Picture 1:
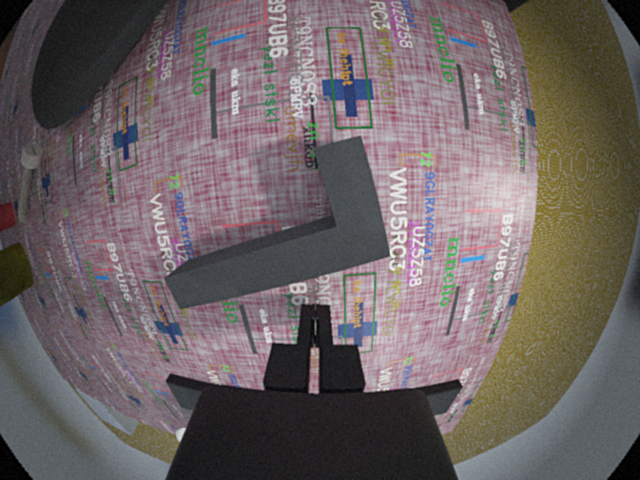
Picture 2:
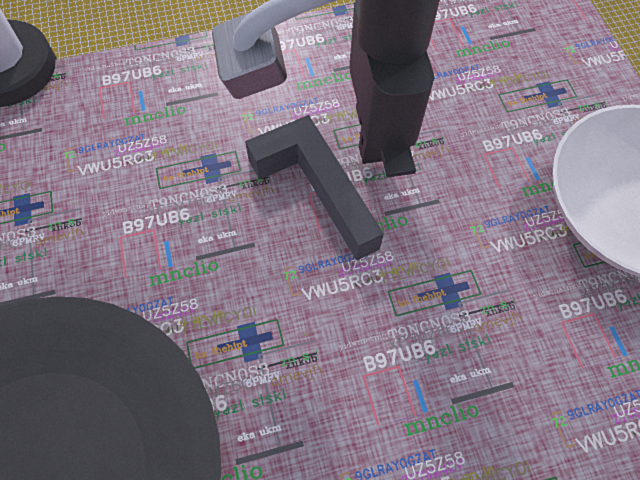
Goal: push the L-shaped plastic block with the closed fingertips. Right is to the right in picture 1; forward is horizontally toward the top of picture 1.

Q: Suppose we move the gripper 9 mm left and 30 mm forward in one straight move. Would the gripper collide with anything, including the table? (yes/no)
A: yes
